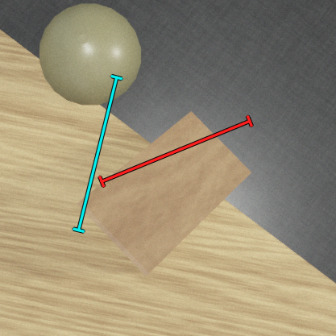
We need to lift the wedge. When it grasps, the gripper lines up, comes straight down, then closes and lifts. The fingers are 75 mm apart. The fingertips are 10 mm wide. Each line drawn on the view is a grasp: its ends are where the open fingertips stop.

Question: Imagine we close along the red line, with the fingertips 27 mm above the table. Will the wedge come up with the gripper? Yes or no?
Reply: No
